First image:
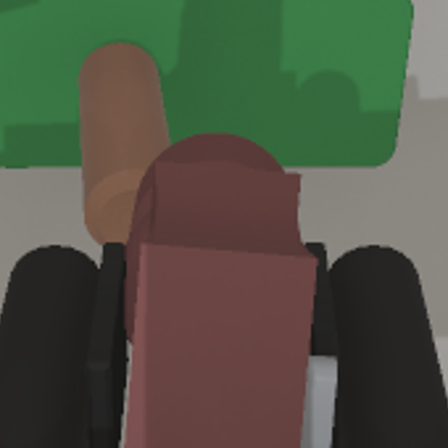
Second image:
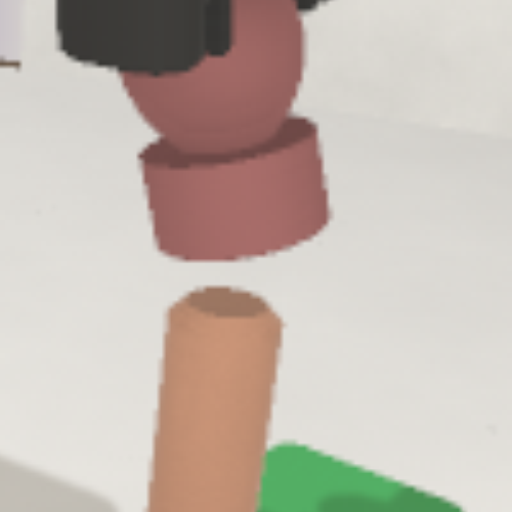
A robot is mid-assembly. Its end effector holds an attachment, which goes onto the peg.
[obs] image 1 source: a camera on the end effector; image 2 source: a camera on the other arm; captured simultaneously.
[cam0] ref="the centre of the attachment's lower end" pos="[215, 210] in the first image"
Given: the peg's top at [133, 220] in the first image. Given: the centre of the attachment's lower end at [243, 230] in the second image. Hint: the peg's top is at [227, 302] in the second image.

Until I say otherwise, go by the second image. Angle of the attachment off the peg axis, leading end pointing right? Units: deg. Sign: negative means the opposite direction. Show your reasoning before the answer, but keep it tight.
Leading end at [243, 230]
20 mm back along its center line: [215, 73]
If it were straight, that would be at [260, 72]
The difference has a component of 44.4 px left
At about 8.34 px/mm, that's 44.4 / 8.34 = 5.3 mm
Its rear end leans asin(5.3 / 20) = 15° that way, so its leading end points right
Answer: 15

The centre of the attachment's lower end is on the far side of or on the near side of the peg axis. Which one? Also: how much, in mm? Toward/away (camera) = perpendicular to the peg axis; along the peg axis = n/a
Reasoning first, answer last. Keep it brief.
The second image: leading end at [243, 230], peg at [227, 302]
The first image: leading end at [215, 210], peg at [133, 220]
Let g be the gap along the axis, d the offset away from the second image's camera, and s the offset to the right in the second image
s ≈ 1.0 mm
In the second image it looks 9.0 mm out along the axis: 0.93 g + 0.36 d = 9.0
In the first image it looks 11.2 mm across the axis (right is positive): 0.93 d + 0.37 s = 11.2
Solving: g = 5.2 mm, d = 11.6 mm
Answer: Far side, 11.6 mm

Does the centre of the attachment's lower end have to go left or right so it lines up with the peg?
Left

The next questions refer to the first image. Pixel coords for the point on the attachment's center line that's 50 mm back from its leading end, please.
[212, 404]

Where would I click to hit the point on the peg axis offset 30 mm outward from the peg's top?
[149, 372]

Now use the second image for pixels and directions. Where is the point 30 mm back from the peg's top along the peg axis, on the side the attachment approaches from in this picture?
[253, 48]

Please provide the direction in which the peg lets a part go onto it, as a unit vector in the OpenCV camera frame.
[-0.06, 0.94, 0.33]

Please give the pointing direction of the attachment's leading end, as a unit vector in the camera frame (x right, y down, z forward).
[0.21, 0.93, 0.30]

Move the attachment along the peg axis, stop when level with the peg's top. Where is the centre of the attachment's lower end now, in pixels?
[238, 270]

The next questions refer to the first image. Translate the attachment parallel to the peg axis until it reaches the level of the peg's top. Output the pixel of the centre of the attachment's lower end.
[210, 188]
